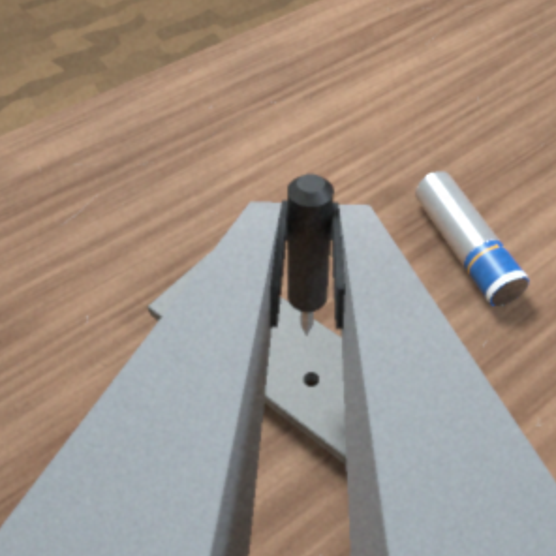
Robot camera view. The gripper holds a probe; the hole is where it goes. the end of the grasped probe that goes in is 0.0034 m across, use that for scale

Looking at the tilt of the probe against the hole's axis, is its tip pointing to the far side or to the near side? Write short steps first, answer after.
Tip at (306, 335)
50 mm back along its center line: (310, 192)
If it were straight, that would be at (298, 203)
The difference has a component of 11.1 px to the far side
At about 3.57 px/mm, that's 11.1 / 3.57 = 3.1 mm
Its upper end leans asin(3.1 / 50) = 4° that way, so its tip points to the near side
So: near side
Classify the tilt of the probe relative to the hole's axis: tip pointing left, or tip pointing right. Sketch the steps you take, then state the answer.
Tip at (306, 335)
50 mm back along its center line: (310, 192)
If it were straight, that would be at (298, 203)
The difference has a component of 13.0 px right
At about 4.89 px/mm, that's 13.0 / 4.89 = 2.7 mm
Its upper end leans asin(2.7 / 50) = 3° that way, so its tip points left
So: left
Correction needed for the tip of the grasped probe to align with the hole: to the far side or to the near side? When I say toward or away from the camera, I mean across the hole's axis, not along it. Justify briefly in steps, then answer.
Tip at (306, 335), hole at (311, 379)
Gap along the axis ≈ 20.8 mm
Pushed straight in, it lands at (308, 374)
Its miss has a component of 4.6 px to the far side
Scale that way ≈ 3.24 px/mm
Offset = 4.6 / 3.24 = 1.4 mm
So: near side
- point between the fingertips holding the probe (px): (309, 217)
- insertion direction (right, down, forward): [0.00, 0.67, 0.75]
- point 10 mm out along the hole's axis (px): (310, 361)
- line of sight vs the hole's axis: 28°
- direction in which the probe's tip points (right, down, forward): [-0.05, 0.71, 0.70]
